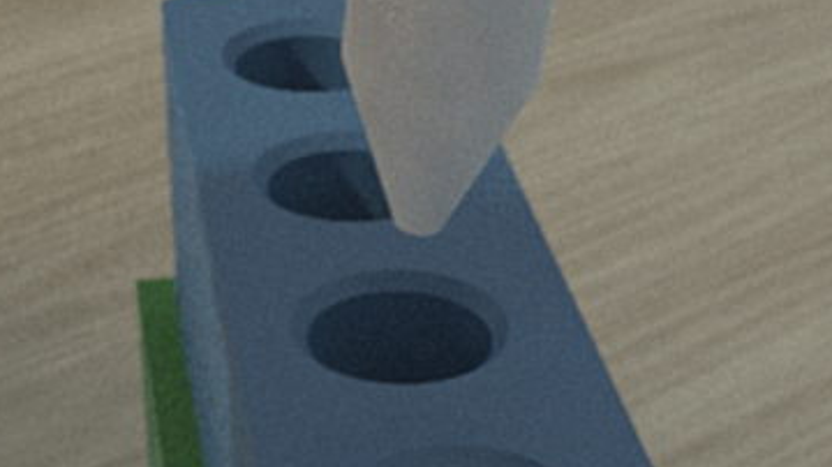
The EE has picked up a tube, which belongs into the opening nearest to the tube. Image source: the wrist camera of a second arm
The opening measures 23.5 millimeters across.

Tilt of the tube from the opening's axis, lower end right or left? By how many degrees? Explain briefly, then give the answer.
Lower end at x=418, y=223
20 mm back along its center line: x=441, y=62
If it were straight, that would be at x=424, y=60
The difference has a component of 17.1 px right
At about 9.04 px/mm, that's 17.1 / 9.04 = 1.9 mm
Its top leans asin(1.9 / 20) = 5° that way, so its lower end points left
=> left, 5 degrees
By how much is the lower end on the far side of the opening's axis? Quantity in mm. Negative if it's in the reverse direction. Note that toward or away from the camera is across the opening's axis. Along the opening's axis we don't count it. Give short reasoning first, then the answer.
Lower end at x=418, y=223, opening at x=400, y=324
Gap along the axis ≈ 17.1 mm
Pushed straight in, it lands at x=413, y=348
Its miss has a component of 23.7 px to the near side
Scale that way ≈ 4.27 px/mm
Offset = 23.7 / 4.27 = 5.6 mm
=> -5.6
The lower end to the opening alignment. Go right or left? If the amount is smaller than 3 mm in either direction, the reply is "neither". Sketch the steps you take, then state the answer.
Lower end at x=418, y=223, opening at x=400, y=324
Gap along the axis ≈ 17.1 mm
Pushed straight in, it lands at x=413, y=348
Its miss has a component of 14.4 px right
Scale that way ≈ 8.07 px/mm
Offset = 14.4 / 8.07 = 1.8 mm
=> neither
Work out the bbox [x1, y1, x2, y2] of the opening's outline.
[306, 277, 493, 375]
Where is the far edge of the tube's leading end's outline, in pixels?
x=418, y=212
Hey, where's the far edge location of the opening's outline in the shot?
x=402, y=277
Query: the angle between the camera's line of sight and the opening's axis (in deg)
59 degrees
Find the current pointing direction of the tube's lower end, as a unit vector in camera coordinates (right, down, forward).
[-0.11, 0.75, 0.65]
